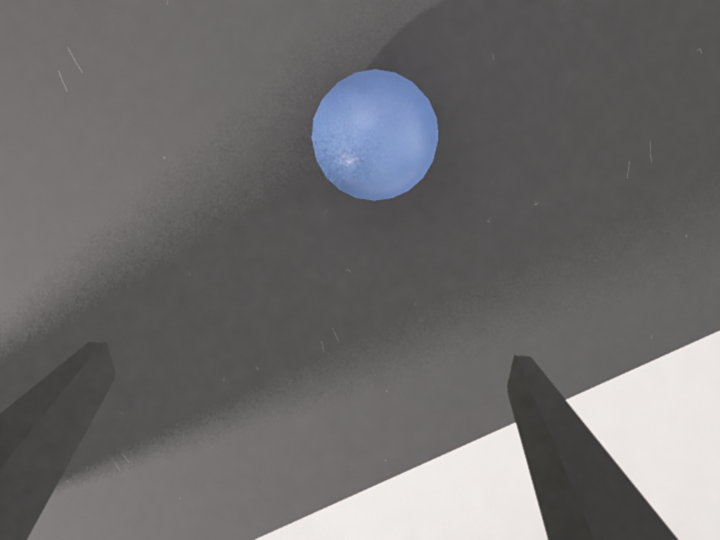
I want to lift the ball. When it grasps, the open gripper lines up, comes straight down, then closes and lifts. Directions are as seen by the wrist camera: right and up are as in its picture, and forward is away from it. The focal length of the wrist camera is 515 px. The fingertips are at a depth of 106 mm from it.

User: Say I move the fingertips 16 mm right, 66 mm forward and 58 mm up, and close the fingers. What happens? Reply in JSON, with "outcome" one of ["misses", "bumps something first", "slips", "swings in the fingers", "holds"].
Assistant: {"outcome": "holds"}

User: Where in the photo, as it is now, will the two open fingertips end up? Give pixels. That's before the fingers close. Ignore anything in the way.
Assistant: [253, 149] and [499, 157]

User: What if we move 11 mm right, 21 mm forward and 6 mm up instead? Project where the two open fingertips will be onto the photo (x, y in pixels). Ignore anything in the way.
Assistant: [196, 319] and [529, 330]
